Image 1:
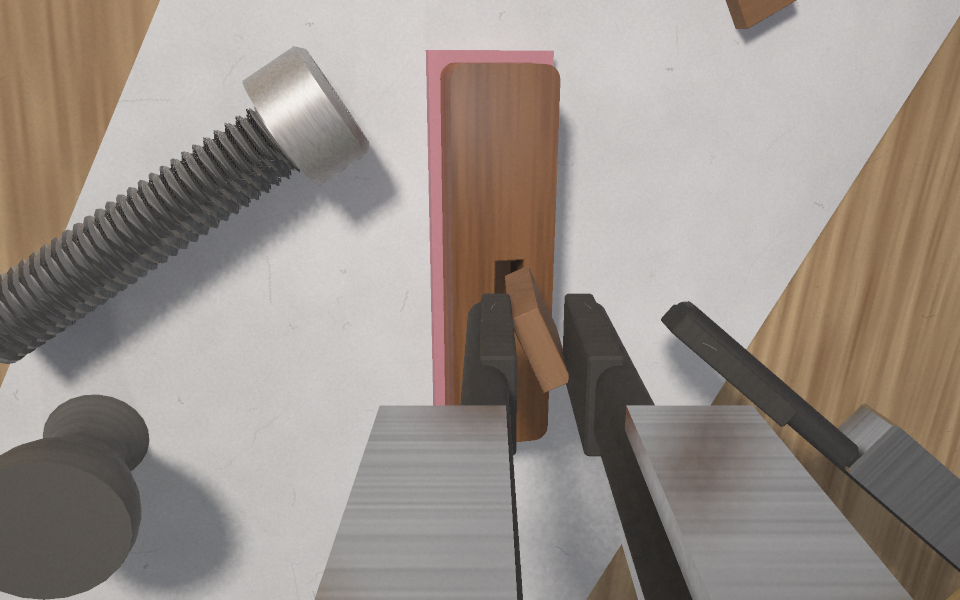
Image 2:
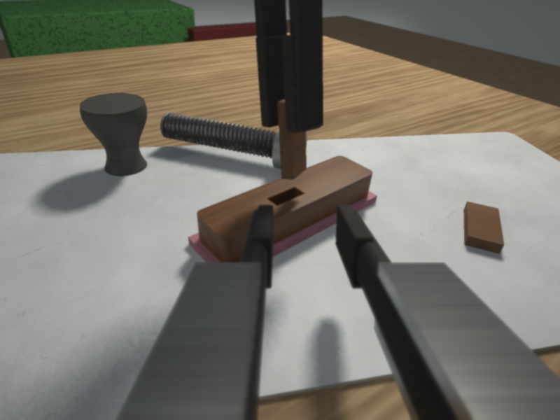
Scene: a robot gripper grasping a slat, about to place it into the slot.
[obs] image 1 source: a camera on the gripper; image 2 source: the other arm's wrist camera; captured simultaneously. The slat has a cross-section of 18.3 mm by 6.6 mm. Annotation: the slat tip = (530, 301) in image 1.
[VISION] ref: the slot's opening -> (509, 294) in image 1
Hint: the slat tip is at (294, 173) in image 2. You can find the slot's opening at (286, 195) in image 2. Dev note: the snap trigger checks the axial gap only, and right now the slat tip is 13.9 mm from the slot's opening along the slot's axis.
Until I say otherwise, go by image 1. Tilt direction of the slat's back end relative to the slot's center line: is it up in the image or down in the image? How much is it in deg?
3 deg up
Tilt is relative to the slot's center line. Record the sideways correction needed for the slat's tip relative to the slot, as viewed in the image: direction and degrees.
Left, 12°
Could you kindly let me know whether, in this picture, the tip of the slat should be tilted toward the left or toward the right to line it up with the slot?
The tip should be tilted toward the left.
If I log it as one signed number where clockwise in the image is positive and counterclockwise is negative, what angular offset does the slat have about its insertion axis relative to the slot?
-25°
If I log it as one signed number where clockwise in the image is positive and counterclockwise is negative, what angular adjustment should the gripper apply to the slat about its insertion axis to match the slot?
25°
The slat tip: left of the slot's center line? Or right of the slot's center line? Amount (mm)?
2.3 mm right
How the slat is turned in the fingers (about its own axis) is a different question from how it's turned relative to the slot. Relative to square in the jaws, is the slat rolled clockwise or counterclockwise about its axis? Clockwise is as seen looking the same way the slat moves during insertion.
Counterclockwise
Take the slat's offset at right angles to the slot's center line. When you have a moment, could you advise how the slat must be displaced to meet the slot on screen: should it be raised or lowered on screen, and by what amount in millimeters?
Lowered, 2.7 mm
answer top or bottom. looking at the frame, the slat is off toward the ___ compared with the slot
top
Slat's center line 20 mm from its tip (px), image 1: (535, 325)
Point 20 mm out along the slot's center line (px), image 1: (528, 319)
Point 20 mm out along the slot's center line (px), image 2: (288, 163)
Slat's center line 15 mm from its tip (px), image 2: (293, 145)
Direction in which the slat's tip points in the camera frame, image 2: [0.05, 0.91, 0.41]
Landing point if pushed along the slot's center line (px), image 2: (292, 196)
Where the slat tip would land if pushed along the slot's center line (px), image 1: (517, 285)
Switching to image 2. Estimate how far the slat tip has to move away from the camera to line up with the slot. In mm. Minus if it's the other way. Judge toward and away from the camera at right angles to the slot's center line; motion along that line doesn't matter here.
-0.2
